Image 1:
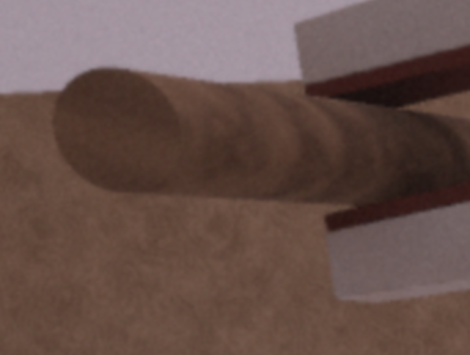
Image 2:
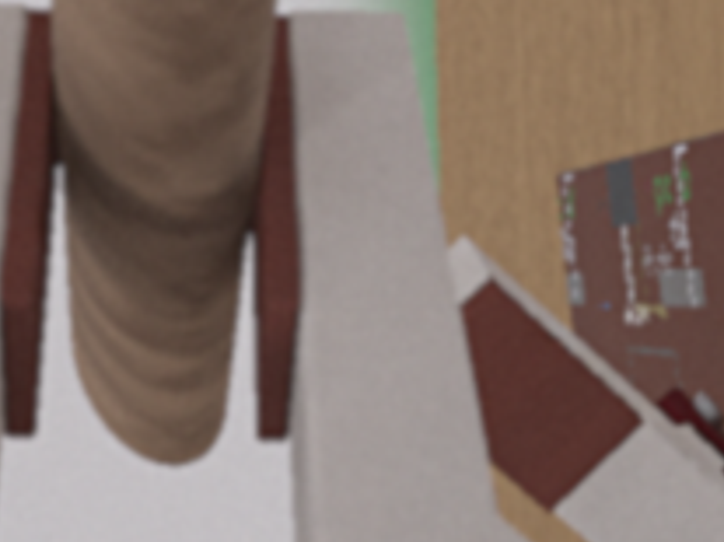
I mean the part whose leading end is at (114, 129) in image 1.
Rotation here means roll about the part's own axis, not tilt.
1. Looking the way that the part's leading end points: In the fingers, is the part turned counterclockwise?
yes
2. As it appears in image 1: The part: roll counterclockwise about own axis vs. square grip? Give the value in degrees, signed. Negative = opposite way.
-27
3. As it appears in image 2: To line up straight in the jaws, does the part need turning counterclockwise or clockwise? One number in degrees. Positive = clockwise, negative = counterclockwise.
27
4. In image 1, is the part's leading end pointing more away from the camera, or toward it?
toward
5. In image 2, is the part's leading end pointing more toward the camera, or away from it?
away
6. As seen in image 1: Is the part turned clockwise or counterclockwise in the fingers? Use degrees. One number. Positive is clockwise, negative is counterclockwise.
27
